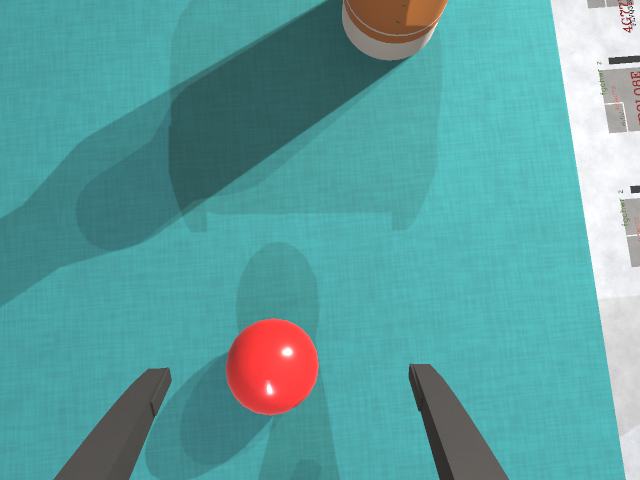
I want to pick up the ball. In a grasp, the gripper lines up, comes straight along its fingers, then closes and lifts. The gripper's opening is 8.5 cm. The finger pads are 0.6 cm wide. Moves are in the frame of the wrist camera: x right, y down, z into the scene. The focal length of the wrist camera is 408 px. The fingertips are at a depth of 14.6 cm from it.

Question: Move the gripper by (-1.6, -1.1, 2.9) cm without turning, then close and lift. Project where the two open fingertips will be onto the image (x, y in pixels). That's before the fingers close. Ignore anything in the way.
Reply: (159, 326) and (357, 323)

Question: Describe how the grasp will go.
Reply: It slips out as the fingers close.
